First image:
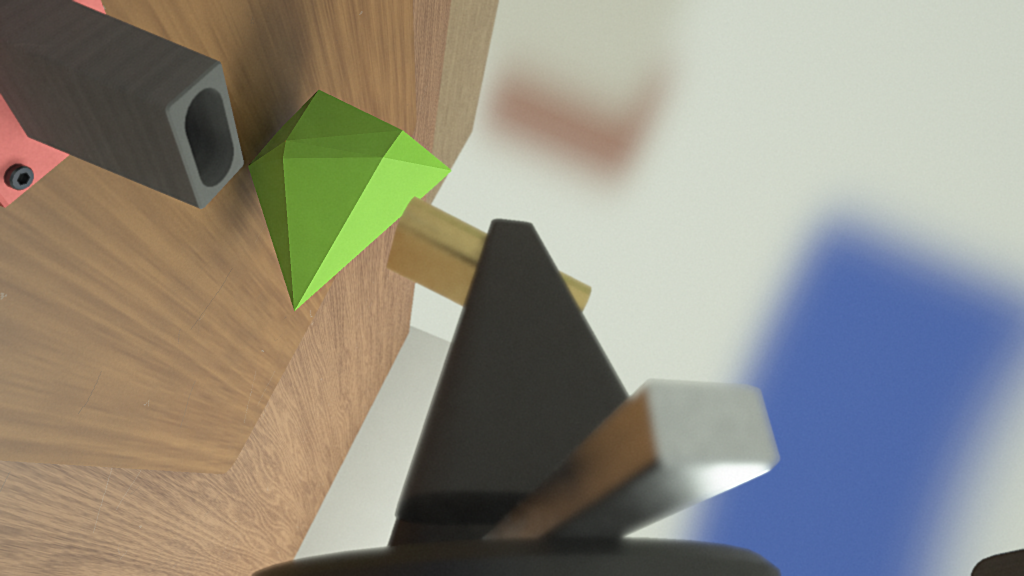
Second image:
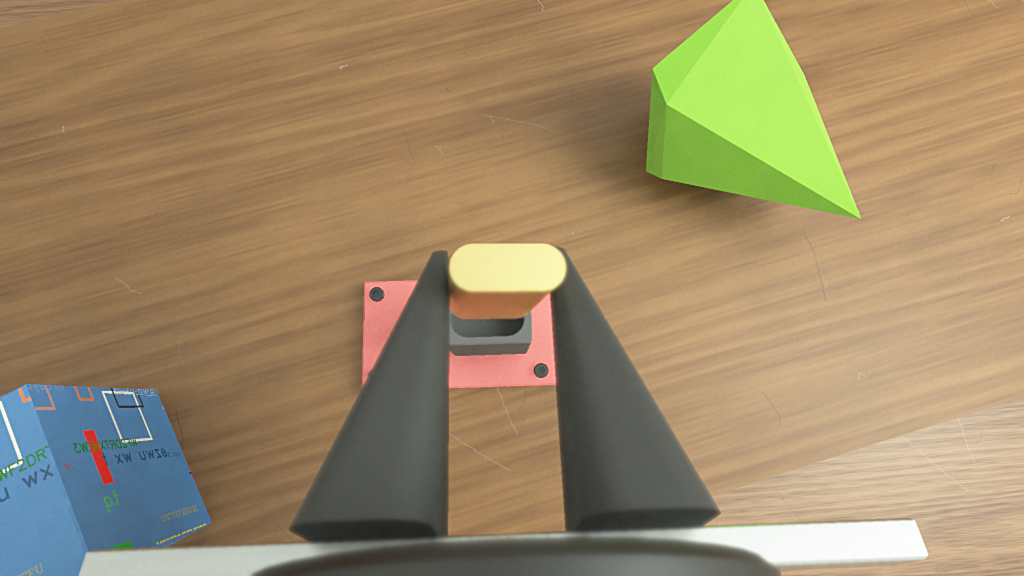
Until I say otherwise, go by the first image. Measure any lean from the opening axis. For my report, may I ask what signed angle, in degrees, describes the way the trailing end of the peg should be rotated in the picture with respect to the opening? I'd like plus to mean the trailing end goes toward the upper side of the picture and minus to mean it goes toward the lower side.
+4°

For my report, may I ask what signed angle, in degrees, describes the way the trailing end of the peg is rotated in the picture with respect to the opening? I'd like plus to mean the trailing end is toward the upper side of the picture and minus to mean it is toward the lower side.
-4°

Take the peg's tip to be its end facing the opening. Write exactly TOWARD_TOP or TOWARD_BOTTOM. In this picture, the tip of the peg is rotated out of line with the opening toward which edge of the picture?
TOWARD_TOP

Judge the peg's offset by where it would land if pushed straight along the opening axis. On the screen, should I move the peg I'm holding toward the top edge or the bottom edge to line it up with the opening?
top

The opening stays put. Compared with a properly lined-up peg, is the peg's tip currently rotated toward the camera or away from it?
The tip is rotated 4° toward the camera.
